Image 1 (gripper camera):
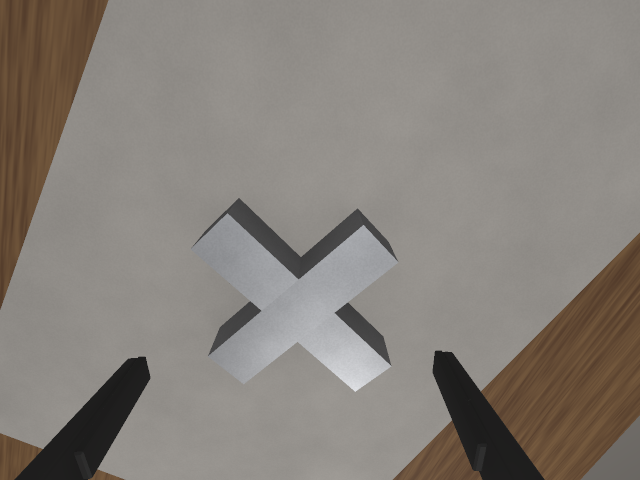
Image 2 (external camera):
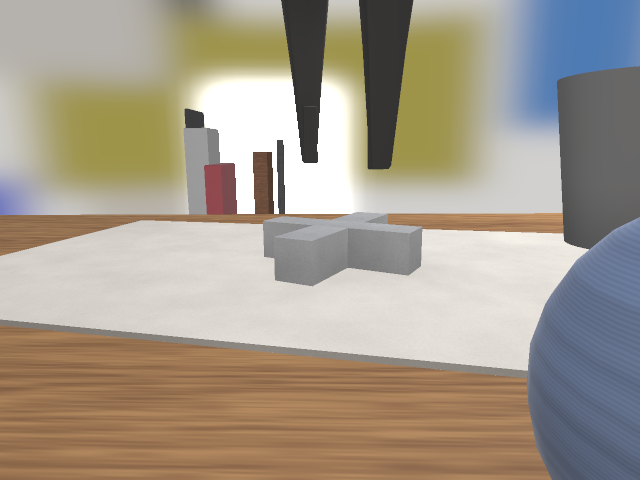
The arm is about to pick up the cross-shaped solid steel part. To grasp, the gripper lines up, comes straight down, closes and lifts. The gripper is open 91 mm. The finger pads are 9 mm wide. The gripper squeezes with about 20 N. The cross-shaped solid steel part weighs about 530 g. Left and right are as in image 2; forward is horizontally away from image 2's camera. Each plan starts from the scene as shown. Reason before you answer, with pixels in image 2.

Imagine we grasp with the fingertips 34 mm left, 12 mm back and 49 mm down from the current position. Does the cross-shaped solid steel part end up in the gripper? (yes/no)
Open fingertips: [256, 244] and [298, 285]
Their height above the table: 3 mm
Way in: clear.
The fingers overlap it by 18 mm from their tips.
They meet a corner or a slope.
That's too steep for friction to hold.
Answer: no

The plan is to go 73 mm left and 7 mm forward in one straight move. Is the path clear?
Path of the gripper's tip: [338, 165] to [201, 166]
Height above the table: 52 mm to 52 mm
Nothing is in the way.
Answer: Yes
